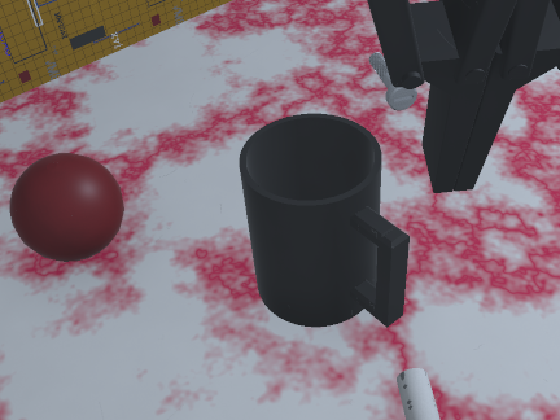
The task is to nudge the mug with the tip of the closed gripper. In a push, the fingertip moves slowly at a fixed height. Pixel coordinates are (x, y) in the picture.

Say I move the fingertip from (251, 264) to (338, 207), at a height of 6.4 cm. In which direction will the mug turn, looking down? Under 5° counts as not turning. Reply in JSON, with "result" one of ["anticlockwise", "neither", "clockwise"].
{"result": "anticlockwise"}

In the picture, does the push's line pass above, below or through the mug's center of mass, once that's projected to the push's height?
Below it

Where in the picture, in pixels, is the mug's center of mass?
(321, 236)

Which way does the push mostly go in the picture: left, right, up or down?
right
